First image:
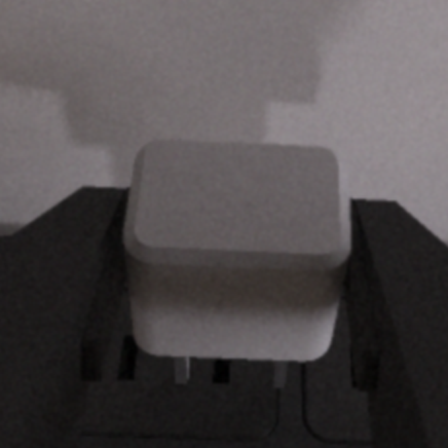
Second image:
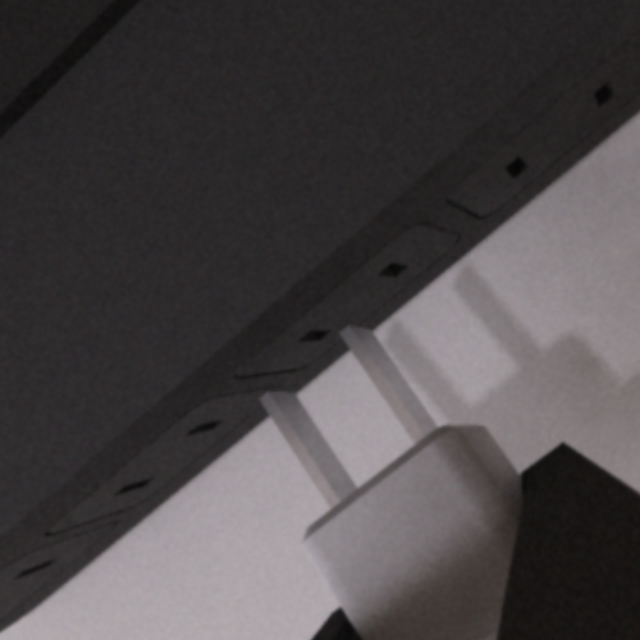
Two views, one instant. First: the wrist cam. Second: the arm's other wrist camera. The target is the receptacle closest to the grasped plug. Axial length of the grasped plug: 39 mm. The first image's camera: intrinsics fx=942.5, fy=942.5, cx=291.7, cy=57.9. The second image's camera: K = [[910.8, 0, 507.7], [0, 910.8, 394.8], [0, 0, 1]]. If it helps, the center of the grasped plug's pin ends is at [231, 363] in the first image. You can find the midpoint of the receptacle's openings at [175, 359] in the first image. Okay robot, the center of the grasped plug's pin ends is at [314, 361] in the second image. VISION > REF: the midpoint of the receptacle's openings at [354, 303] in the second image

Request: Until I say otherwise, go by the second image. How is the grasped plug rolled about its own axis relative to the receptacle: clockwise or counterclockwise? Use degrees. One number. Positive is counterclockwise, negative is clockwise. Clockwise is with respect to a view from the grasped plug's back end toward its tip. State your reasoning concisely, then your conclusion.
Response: Across its tip, its midline runs from [270, 396] to [358, 324]
Matched to the receptacle, that would run from [270, 396] to [358, 324]
So it's rolled about 0°
=> 0
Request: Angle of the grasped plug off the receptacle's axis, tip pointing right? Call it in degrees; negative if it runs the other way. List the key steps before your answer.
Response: Tip at [314, 361]
30 mm back along its center line: [455, 571]
If it were straight, that would be at [465, 563]
The difference has a component of 11.7 px left
At about 8.73 px/mm, that's 11.7 / 8.73 = 1.3 mm
Its back end leans asin(1.3 / 30) = 2° that way, so its tip points right
=> 2
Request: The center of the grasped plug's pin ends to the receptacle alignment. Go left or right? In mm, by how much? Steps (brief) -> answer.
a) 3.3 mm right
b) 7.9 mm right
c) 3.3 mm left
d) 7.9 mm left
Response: Tip at [314, 361], receptacle at [354, 303]
Gap along the axis ≈ 2.8 mm
Pushed straight in, it lands at [300, 342]
Its miss has a component of 66.7 px left
Scale that way ≈ 8.4 px/mm
Offset = 66.7 / 8.4 = 7.9 mm
=> b
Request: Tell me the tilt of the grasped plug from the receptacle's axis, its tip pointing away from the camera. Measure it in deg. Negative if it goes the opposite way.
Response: 7
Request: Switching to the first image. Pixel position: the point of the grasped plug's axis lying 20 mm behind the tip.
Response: [235, 287]
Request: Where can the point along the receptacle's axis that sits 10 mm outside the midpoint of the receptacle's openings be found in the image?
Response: [174, 315]
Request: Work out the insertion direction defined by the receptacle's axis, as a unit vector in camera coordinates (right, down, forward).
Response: [-0.07, 0.77, 0.63]
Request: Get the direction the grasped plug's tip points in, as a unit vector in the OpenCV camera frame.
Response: [-0.07, 0.68, 0.73]
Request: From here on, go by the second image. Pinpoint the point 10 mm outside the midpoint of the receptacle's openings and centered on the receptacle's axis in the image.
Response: [403, 369]
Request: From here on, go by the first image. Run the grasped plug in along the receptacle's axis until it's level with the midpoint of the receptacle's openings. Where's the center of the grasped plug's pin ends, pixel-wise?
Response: [230, 375]
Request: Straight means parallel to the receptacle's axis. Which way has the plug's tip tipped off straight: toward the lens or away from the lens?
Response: Away from the lens, by 7°.
